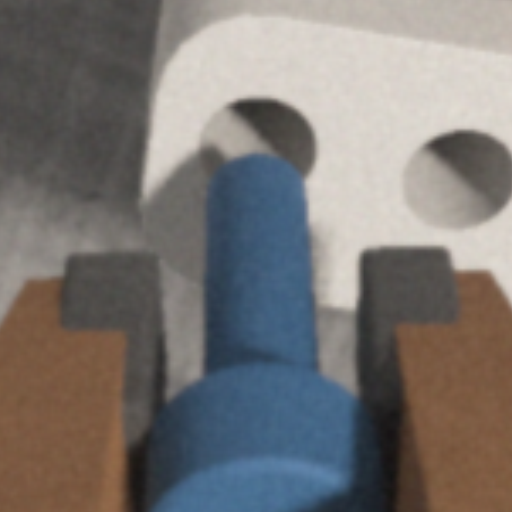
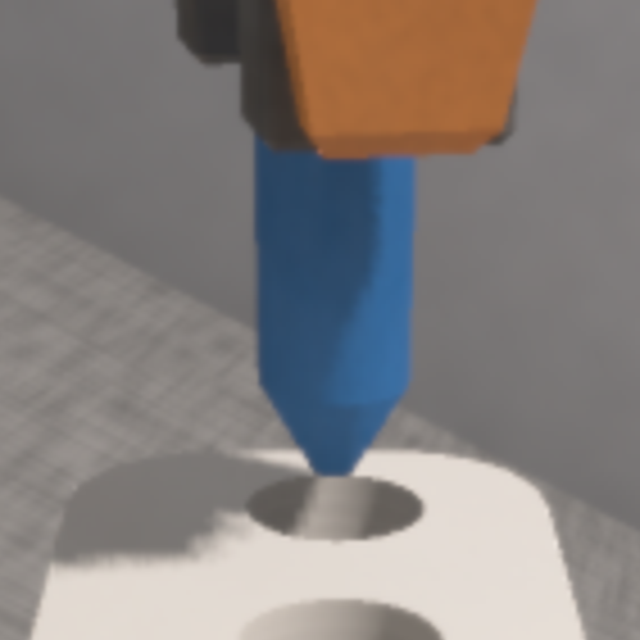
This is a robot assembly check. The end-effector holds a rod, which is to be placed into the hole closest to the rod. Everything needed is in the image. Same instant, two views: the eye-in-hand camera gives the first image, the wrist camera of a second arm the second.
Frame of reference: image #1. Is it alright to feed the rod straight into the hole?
Yes. It's lined up and straight, so slide it straight in.
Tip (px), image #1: [255, 164]
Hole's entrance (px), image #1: [258, 150]
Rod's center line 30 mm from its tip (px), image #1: [263, 433]
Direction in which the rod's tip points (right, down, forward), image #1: [-0.04, -0.68, 0.73]
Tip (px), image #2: [333, 469]
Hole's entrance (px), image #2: [335, 506]
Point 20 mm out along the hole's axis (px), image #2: [336, 74]
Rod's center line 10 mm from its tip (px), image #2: [334, 263]
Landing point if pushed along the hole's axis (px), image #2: [333, 505]
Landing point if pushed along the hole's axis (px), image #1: [255, 151]
